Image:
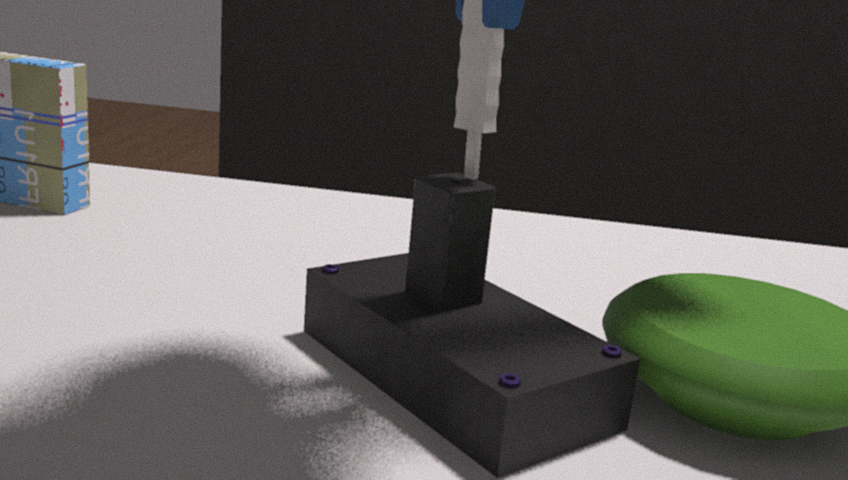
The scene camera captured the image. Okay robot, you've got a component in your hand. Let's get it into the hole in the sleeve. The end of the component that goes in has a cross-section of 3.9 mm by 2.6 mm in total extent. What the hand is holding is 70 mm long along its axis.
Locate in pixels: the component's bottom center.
(470, 177)
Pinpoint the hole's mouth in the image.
(455, 181)
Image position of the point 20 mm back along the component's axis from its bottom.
(476, 110)
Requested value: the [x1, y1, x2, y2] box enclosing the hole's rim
[448, 179, 462, 183]
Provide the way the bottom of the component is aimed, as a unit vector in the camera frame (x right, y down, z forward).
[-0.06, 0.96, 0.27]
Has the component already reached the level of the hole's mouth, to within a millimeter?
yes
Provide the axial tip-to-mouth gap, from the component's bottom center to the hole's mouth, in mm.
1
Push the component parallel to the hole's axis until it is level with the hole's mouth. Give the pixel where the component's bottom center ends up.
(470, 180)
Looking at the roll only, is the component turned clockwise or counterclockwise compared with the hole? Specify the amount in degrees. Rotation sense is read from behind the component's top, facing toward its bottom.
Unclear from this view: probably between 3.0° counterclockwise and 39.0° counterclockwise. I'd look again from closer, or from another side.
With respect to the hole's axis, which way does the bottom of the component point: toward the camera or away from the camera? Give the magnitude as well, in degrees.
1.9° toward
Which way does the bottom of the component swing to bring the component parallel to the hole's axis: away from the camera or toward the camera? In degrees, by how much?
1.9° away
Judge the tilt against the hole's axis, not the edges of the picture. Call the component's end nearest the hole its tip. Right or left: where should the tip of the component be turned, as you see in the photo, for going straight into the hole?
left
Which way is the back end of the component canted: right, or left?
It's canted left.
